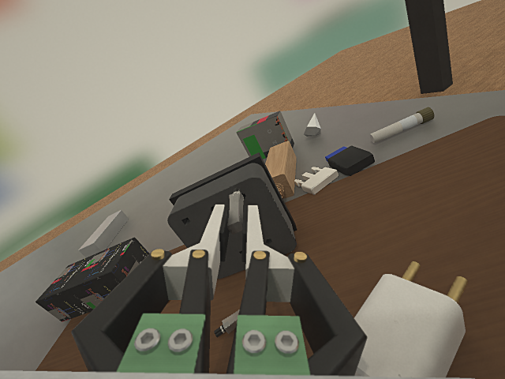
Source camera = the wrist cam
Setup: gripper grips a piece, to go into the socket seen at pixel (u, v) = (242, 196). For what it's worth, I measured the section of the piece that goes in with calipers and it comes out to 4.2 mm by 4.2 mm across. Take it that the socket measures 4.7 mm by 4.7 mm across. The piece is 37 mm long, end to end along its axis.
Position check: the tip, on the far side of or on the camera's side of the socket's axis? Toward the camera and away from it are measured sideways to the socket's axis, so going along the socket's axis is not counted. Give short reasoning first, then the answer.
Tip at (236, 190), socket at (242, 196)
Gap along the axis ≈ 8.6 mm
Pushed straight in, it lands at (237, 184)
Its miss has a component of 11.5 px towards the camera
Scale that way ≈ 1.31 px/mm
Offset = 11.5 / 1.31 = 8.8 mm
Answer: Camera's side
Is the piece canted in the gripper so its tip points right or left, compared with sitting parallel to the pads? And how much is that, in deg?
Left, 3 degrees
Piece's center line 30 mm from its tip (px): (236, 219)
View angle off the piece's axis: 31 degrees
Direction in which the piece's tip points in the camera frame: [-0.04, -0.51, 0.86]
